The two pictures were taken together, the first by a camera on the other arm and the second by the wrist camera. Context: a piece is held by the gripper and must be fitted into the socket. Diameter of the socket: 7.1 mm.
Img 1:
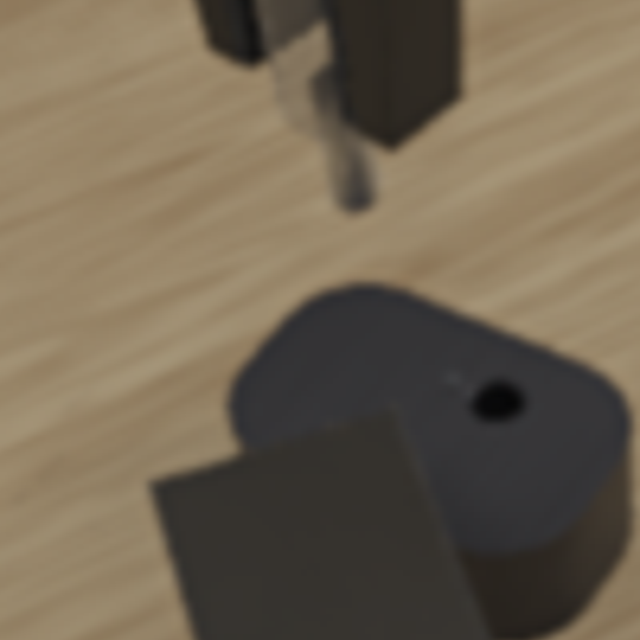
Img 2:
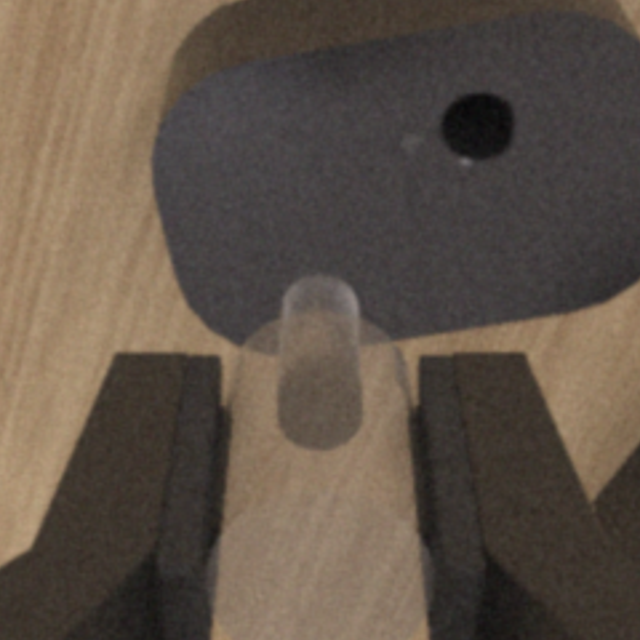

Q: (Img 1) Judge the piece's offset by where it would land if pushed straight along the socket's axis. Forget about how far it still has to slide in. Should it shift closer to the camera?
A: Yes
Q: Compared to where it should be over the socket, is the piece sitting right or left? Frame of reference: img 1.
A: left
